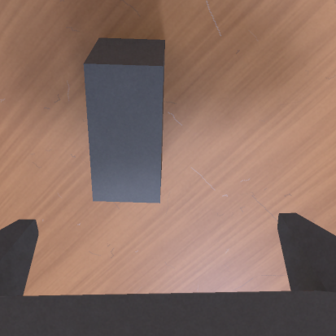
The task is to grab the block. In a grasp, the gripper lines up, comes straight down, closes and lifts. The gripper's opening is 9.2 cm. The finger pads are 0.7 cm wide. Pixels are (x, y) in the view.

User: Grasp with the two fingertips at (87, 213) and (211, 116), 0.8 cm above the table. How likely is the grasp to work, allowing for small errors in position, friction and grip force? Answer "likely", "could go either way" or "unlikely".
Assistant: unlikely
